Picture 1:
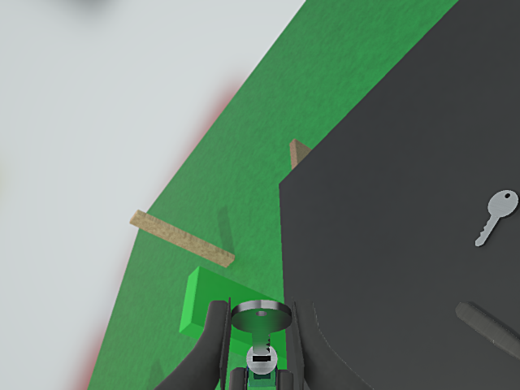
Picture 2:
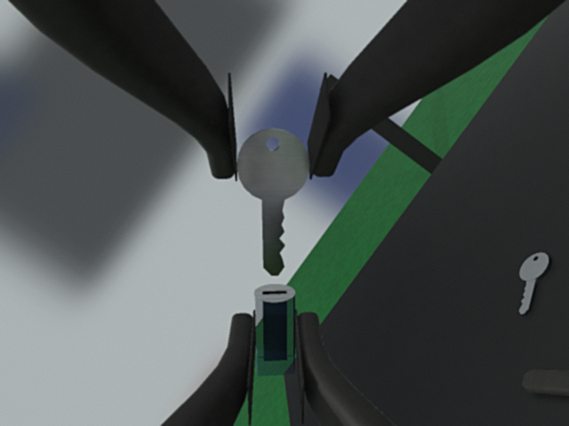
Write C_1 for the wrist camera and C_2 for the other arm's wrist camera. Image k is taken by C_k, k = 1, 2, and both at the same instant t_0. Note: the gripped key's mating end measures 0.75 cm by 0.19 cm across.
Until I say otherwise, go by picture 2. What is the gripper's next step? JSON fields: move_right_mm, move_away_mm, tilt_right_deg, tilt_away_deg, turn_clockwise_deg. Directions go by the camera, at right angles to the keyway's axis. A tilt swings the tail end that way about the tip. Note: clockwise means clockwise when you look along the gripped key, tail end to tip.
{"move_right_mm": -0.1, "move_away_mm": 0.0, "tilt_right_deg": 0, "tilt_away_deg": 0, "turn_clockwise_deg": 0}

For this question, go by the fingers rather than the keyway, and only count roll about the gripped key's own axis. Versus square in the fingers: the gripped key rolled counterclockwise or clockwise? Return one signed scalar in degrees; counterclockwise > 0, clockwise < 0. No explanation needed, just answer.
0

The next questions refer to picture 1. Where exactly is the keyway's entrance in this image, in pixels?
[261, 358]

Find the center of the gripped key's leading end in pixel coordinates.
[262, 353]

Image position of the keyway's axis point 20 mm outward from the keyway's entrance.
[261, 341]

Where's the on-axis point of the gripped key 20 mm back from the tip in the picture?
[261, 334]

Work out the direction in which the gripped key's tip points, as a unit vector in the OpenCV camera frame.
[0.01, 0.65, 0.76]

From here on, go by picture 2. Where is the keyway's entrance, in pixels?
[274, 292]

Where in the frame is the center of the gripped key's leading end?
[274, 274]

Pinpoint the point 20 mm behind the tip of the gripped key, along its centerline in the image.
[273, 215]

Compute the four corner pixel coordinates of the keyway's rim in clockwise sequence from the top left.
[262, 291], [286, 290], [287, 293], [262, 294]

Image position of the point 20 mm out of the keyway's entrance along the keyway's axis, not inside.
[273, 234]

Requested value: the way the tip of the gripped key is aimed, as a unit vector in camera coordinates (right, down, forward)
[0.01, 0.96, 0.28]

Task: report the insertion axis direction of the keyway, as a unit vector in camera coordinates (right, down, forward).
[0.01, 0.96, 0.28]

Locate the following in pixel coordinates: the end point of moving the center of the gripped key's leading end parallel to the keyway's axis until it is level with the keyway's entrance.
[275, 292]

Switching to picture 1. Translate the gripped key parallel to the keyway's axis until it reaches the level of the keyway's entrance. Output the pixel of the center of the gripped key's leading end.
[262, 358]
